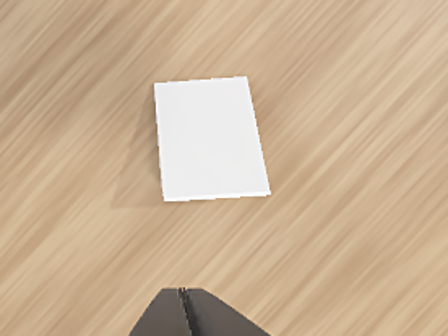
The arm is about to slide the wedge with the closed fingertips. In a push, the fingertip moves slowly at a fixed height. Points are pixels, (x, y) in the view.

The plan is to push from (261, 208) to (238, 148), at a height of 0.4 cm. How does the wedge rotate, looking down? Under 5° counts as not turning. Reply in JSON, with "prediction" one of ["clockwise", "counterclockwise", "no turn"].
{"prediction": "counterclockwise"}
